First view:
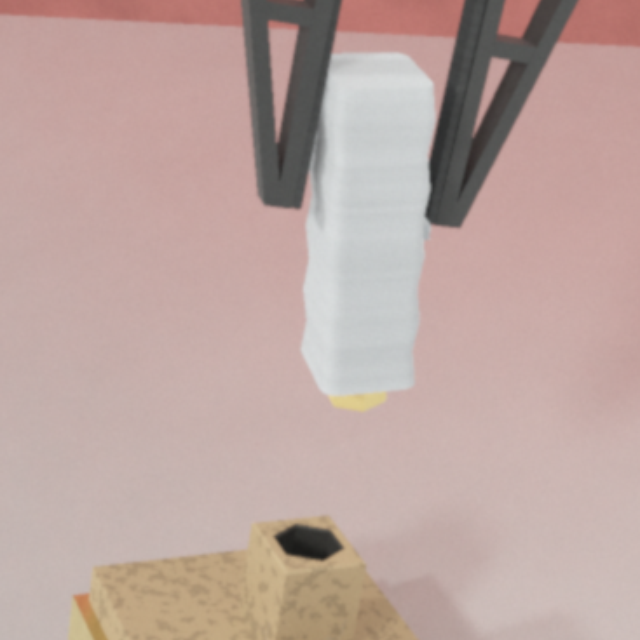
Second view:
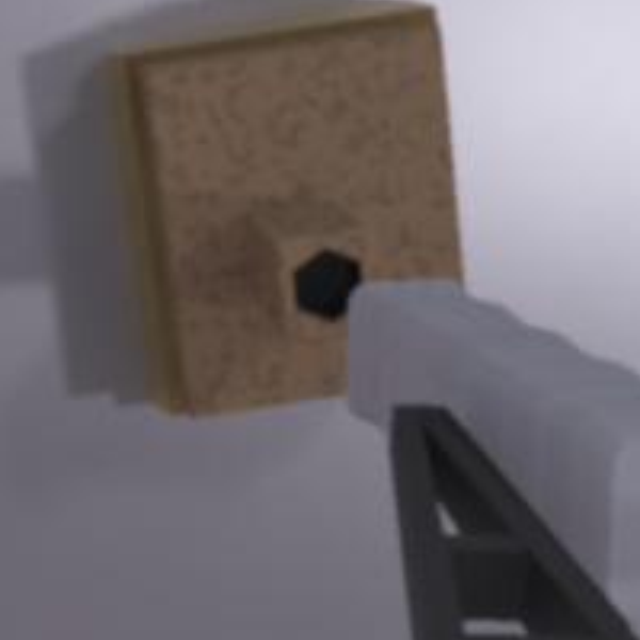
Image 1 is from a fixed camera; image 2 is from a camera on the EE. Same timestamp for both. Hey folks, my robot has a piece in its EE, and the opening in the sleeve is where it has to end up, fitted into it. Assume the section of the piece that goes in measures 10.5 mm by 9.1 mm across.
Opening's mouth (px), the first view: x=308, y=542
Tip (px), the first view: x=355, y=396
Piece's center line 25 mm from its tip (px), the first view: x=363, y=262
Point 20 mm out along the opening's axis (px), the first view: x=325, y=441
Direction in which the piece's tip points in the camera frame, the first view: [-0.10, 0.89, 0.44]
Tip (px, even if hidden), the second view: x=382, y=334
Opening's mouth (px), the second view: x=328, y=286
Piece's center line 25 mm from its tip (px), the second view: x=486, y=400
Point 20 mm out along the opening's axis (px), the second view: x=373, y=330
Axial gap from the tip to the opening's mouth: 30.3 mm
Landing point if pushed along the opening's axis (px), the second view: x=312, y=266
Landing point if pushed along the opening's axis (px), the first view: x=328, y=551

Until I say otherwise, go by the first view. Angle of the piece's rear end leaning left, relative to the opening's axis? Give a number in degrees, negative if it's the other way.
6

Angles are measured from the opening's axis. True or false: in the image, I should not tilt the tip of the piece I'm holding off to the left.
False

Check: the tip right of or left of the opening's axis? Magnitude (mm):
Right, 3.6 mm

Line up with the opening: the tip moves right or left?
Left

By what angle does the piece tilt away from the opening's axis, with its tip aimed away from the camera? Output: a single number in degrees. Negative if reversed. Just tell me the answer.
5

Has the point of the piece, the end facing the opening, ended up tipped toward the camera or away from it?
Away from it

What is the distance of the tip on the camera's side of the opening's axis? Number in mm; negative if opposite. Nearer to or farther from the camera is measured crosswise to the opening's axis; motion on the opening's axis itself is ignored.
2.2

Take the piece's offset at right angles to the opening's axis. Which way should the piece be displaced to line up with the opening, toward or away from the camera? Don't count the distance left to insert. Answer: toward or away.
away

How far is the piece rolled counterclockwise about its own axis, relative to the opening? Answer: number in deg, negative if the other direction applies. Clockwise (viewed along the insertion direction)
-8

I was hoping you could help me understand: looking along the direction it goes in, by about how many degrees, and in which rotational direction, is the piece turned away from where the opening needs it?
8° clockwise
